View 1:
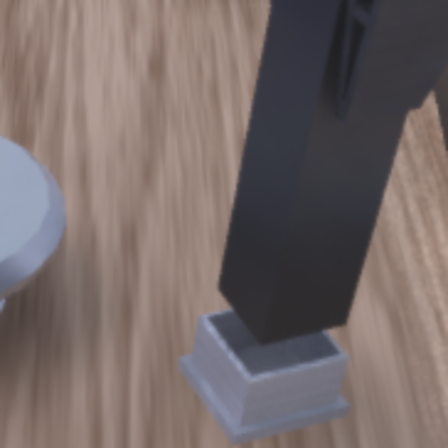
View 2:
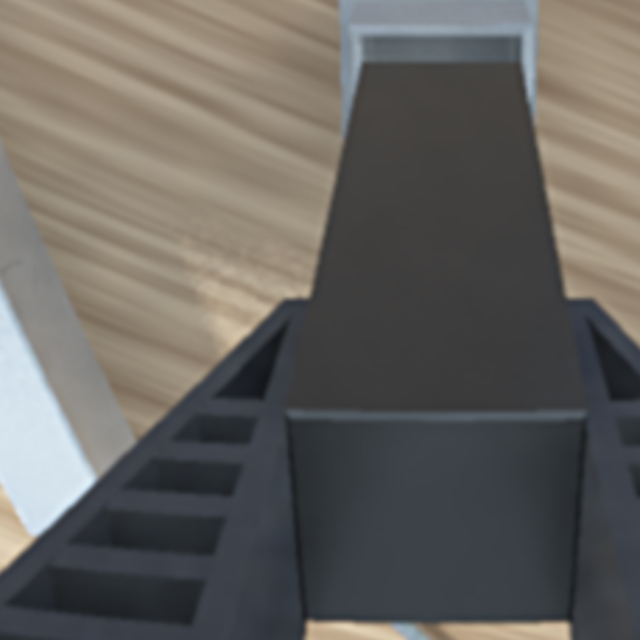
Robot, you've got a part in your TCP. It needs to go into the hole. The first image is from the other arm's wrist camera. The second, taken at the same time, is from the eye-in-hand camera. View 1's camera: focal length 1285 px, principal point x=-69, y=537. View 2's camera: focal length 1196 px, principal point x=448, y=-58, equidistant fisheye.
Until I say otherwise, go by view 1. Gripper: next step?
It's lined up and straight, so push it straight in.
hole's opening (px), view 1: x=272, y=335
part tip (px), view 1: x=280, y=307
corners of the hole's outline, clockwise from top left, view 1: x=206, y=316, x=292, y=296, x=341, y=353, x=251, y=376
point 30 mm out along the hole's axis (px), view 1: x=298, y=213
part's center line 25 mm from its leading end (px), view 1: x=304, y=206
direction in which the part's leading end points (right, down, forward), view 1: [0.02, 0.66, 0.75]
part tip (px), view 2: x=441, y=135
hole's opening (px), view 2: x=441, y=112
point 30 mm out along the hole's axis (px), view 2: x=448, y=210
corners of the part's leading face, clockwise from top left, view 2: x=361, y=60, x=522, y=60, x=519, y=206, x=364, y=206
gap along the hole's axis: 7.1 mm
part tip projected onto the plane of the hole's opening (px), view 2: x=440, y=115
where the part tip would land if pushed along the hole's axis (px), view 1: x=274, y=334
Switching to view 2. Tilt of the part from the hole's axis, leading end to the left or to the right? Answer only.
right
